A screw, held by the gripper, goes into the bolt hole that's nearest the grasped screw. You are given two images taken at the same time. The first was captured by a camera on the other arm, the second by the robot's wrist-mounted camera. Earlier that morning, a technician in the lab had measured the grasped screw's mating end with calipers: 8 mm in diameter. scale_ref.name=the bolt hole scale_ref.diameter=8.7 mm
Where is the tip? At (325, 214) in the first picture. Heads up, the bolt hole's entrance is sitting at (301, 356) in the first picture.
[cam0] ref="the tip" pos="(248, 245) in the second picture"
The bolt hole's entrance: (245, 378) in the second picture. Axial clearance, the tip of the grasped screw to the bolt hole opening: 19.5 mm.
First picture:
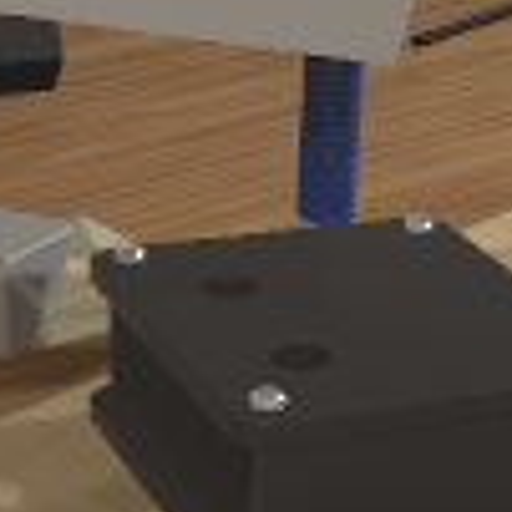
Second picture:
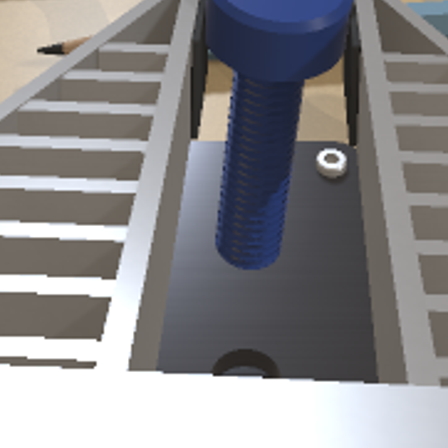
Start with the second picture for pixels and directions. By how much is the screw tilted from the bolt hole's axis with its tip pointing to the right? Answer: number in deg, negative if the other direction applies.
-4
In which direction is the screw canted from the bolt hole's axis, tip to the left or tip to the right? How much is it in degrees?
Left, 4°
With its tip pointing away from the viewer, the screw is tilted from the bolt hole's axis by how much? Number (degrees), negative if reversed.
0
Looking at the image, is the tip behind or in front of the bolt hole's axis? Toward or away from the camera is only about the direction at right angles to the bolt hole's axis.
Behind
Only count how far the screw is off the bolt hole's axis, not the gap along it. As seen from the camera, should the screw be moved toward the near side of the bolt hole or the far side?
near
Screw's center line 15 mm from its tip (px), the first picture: (331, 105)
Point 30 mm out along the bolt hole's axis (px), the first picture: (307, 137)
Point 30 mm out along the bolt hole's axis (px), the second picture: (248, 195)
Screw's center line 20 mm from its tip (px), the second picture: (264, 114)
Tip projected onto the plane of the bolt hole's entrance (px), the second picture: (246, 359)
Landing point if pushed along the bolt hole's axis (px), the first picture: (321, 354)
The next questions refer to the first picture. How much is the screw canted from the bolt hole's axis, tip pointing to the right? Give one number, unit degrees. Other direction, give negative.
-1
